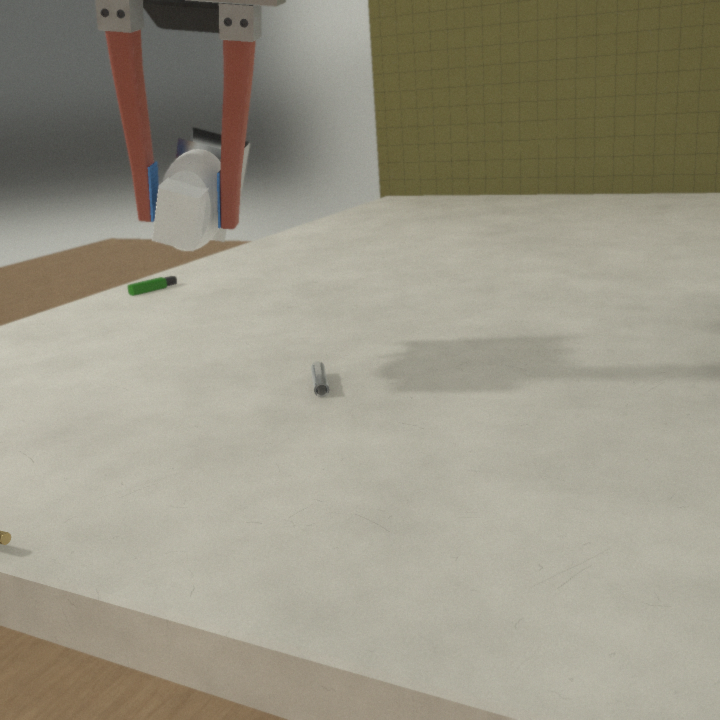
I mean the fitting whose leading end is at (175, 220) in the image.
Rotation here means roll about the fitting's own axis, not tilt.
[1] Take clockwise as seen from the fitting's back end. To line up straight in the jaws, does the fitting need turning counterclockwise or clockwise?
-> clockwise
